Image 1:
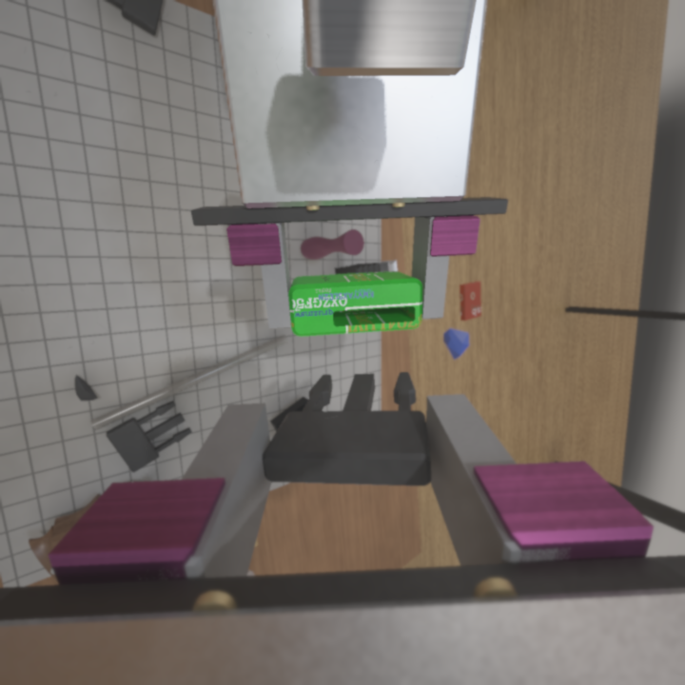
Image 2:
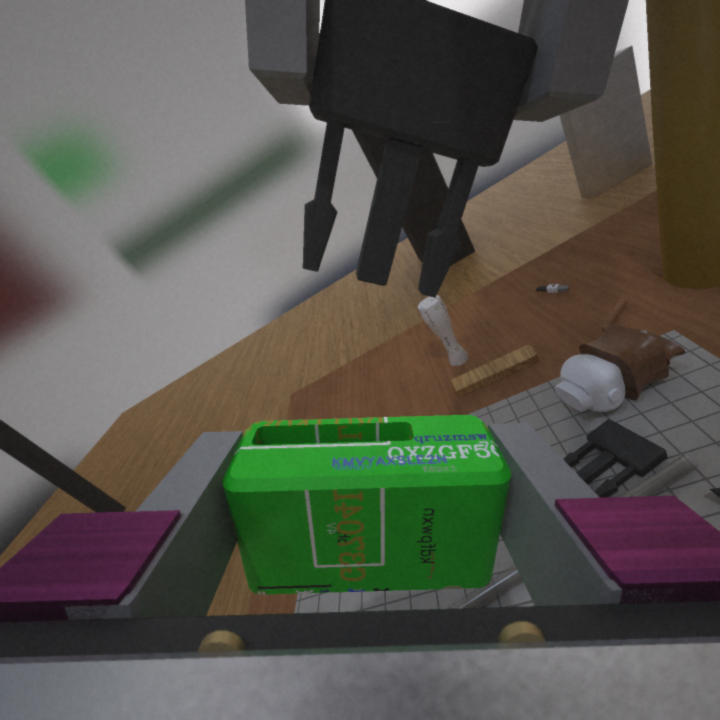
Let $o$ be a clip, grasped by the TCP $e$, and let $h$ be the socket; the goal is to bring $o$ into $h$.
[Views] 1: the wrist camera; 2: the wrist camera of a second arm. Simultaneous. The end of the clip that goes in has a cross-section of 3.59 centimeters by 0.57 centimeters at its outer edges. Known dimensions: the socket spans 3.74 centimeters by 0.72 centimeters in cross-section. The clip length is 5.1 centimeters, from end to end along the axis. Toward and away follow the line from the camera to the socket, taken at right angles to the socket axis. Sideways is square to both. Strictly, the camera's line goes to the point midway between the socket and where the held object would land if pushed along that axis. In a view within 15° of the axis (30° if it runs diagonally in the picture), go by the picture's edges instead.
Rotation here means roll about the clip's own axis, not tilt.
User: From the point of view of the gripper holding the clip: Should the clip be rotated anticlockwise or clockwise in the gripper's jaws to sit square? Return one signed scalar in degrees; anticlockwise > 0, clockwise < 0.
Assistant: -3

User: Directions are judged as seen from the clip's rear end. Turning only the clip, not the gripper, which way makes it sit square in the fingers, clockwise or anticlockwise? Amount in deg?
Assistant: 3° clockwise

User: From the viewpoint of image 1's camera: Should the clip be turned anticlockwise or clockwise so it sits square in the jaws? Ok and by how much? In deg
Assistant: 3° clockwise

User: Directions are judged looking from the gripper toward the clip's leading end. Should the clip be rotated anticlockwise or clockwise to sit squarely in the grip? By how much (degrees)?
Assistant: 3° clockwise
